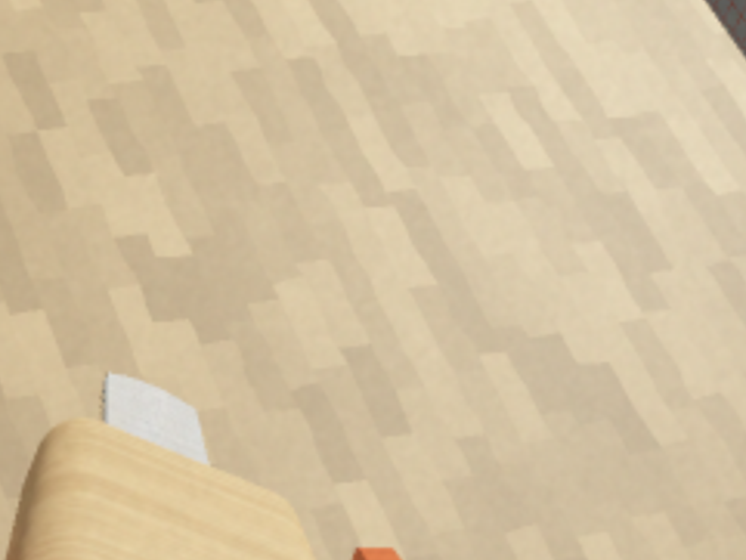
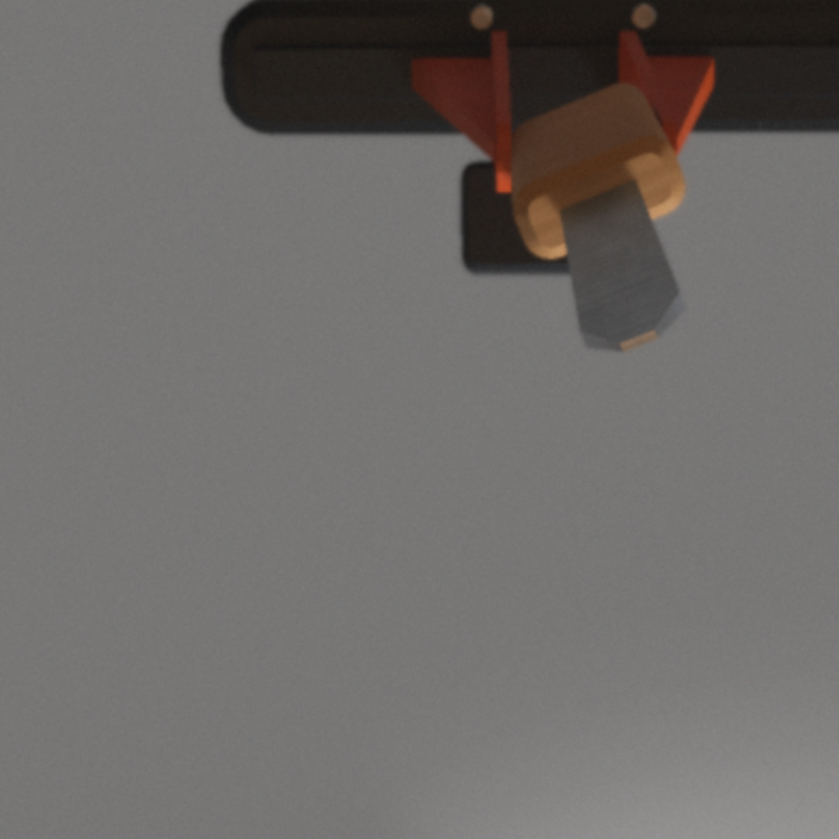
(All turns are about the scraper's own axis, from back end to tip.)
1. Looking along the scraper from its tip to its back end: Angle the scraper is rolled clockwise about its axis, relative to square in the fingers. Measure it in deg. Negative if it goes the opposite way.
-22
